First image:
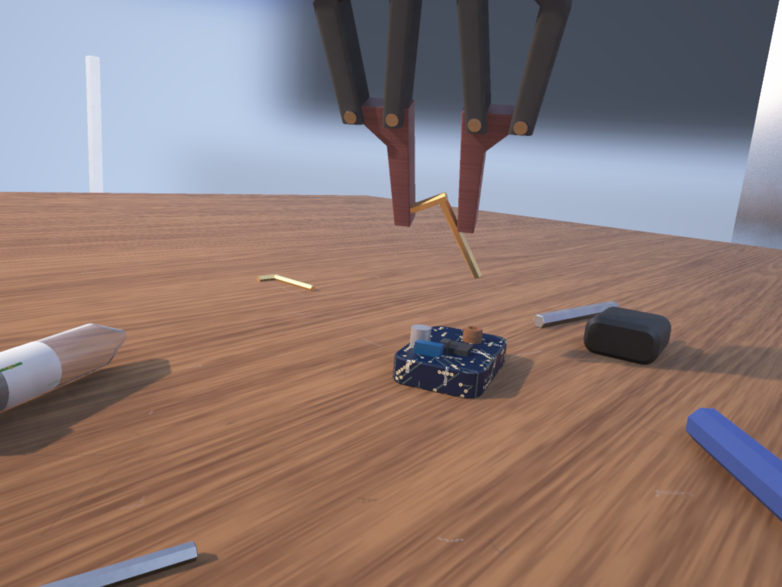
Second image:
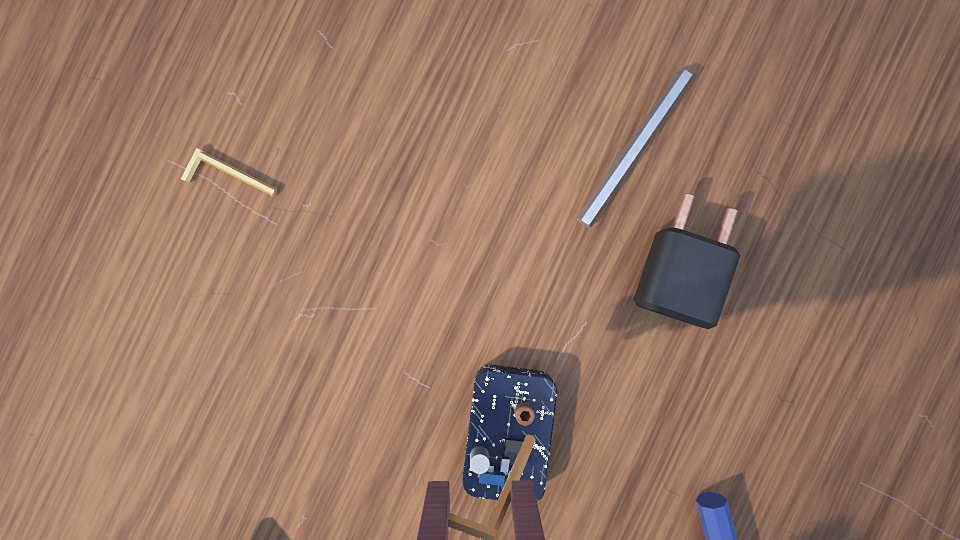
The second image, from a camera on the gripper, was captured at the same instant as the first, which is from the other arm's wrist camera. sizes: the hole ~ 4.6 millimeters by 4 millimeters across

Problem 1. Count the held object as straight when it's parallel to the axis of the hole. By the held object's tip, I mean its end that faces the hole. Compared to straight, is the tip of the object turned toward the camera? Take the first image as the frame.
No
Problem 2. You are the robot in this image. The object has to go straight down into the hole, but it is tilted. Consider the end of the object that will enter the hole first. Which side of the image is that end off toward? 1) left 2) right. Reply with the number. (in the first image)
2
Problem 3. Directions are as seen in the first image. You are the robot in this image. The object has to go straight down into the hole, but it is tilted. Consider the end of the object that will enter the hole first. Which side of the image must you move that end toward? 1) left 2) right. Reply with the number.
1
